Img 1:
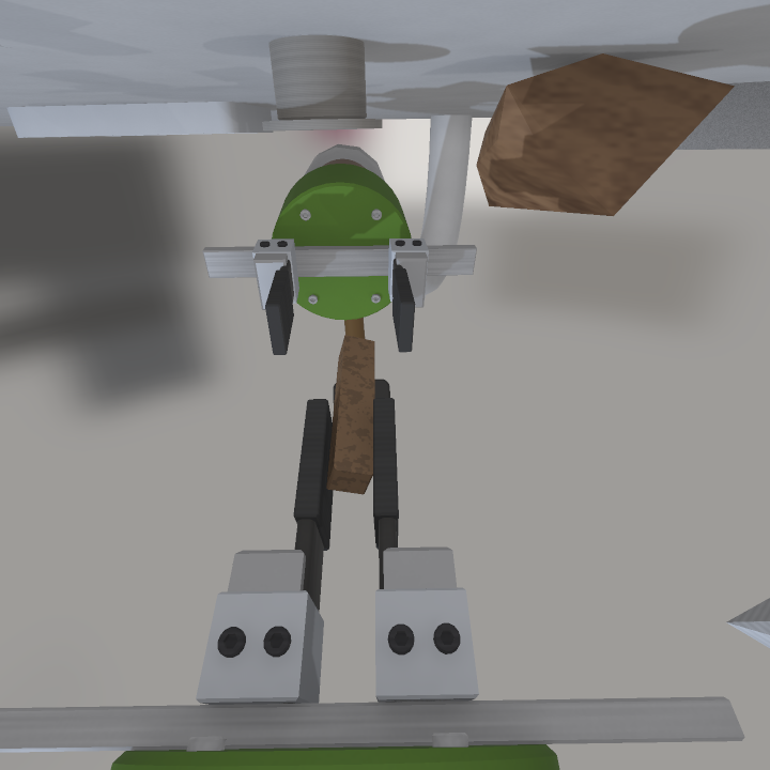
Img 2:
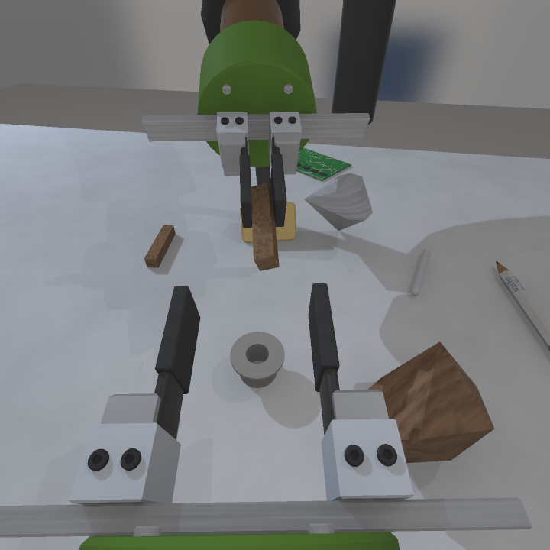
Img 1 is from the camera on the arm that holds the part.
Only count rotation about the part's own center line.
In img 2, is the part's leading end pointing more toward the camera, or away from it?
toward

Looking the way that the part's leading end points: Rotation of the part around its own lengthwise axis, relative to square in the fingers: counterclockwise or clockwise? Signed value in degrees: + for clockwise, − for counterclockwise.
+17

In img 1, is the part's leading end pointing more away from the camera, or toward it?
away

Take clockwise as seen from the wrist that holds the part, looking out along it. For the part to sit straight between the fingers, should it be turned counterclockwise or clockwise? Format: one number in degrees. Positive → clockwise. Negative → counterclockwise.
-17
